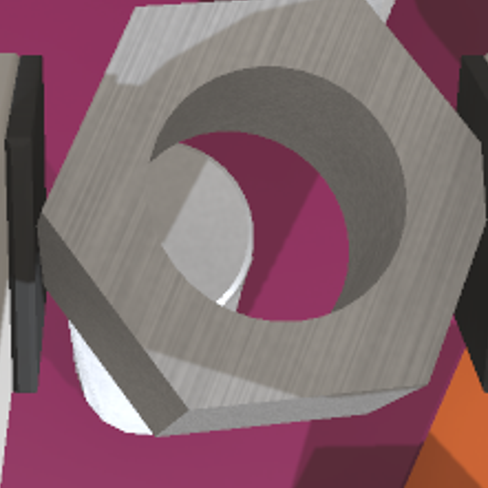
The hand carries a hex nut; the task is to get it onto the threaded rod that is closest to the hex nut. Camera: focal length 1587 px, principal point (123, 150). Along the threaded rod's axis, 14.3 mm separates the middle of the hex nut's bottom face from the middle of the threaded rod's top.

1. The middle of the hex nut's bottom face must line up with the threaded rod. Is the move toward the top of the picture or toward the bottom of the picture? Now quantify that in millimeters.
4.7 mm up
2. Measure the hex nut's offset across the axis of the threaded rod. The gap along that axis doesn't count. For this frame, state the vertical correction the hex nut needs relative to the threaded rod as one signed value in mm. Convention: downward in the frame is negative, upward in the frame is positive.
+4.7 mm
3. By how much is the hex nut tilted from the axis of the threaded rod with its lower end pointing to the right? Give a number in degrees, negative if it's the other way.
-7.5
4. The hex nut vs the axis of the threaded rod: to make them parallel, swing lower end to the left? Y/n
no
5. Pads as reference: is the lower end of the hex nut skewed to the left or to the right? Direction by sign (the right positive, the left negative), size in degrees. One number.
-7.5
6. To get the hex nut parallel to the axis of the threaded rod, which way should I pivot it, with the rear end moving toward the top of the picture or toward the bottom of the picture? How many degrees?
0.3° up
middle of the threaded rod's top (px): (155, 232)
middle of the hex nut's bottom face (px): (235, 242)
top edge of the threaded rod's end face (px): (154, 143)
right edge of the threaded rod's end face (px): (248, 232)
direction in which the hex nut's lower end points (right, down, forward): [-0.13, 0.29, 0.95]
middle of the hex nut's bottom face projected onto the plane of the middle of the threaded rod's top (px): (225, 279)
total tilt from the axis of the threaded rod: 7.5°
